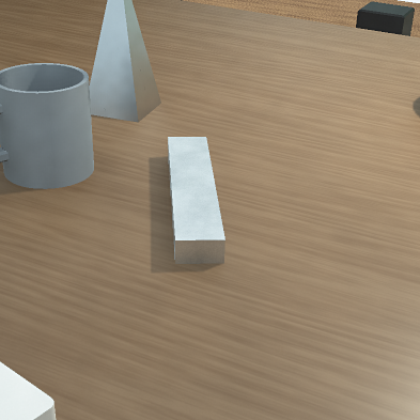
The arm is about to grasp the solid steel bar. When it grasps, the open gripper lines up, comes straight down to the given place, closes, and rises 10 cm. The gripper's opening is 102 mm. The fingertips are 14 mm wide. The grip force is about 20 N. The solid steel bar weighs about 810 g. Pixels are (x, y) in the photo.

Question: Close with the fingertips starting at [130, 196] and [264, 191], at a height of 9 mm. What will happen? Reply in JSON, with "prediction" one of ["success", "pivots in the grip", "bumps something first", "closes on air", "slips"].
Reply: {"prediction": "success"}
